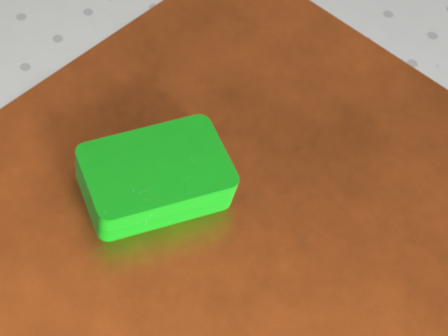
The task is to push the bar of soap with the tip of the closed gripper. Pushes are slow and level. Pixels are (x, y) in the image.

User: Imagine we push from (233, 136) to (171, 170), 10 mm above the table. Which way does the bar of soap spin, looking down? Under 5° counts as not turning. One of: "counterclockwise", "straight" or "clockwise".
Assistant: straight
